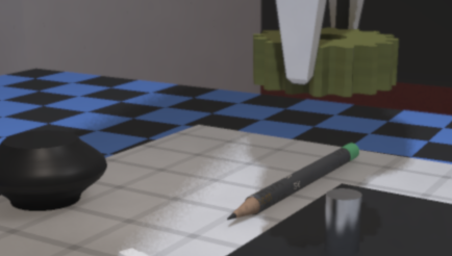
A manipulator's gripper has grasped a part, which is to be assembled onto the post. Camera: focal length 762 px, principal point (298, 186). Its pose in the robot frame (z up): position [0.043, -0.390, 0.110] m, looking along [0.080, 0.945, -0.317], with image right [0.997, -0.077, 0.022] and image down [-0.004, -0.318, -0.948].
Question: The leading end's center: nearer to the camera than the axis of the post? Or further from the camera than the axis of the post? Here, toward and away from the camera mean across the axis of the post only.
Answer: nearer

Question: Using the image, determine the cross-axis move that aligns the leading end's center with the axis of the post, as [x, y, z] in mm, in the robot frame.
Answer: [9.4, 13.5, 0.0]

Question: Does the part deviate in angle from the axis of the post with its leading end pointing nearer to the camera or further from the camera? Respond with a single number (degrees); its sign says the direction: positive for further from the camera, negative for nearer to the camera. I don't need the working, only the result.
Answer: 0

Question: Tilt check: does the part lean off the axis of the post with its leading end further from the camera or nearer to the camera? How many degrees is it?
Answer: 0 degrees

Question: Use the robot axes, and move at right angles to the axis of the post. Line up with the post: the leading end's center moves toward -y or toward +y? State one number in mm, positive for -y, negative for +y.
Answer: -13

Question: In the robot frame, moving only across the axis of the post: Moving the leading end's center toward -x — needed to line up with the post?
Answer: no

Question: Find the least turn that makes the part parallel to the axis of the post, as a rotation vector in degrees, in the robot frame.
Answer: [0, 0, 0]
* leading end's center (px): (324, 81)
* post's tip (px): (344, 194)
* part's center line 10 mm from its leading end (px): (325, 47)
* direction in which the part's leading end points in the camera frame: [-0.02, 0.95, 0.32]
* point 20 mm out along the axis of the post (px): (346, 135)
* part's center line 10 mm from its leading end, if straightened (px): (325, 47)
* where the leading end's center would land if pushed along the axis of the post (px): (319, 208)
